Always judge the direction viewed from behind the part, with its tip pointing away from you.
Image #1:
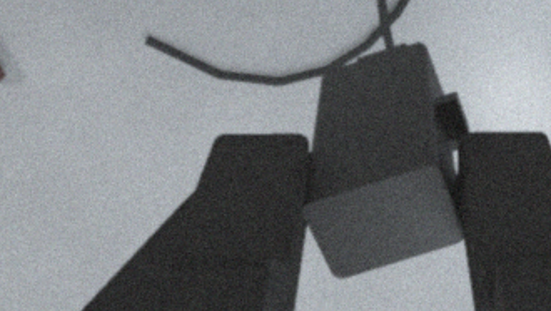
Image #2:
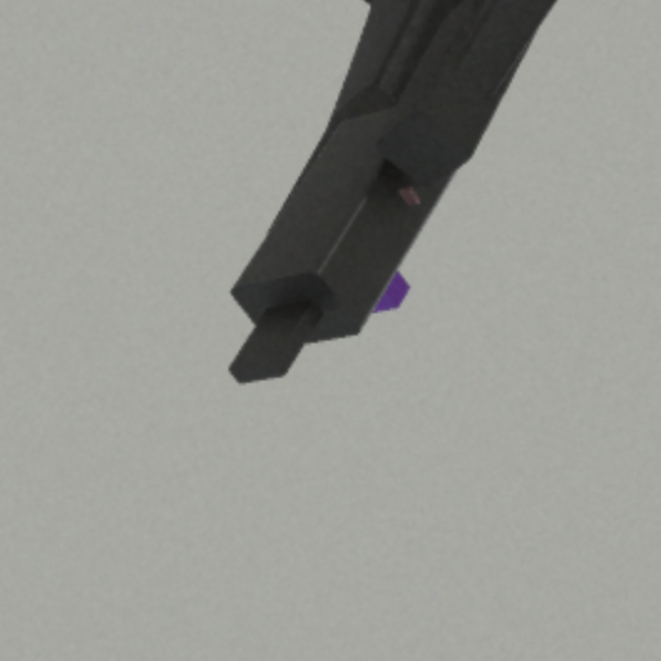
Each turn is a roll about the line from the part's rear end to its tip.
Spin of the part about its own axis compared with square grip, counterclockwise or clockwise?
Counterclockwise
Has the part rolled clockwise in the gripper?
No
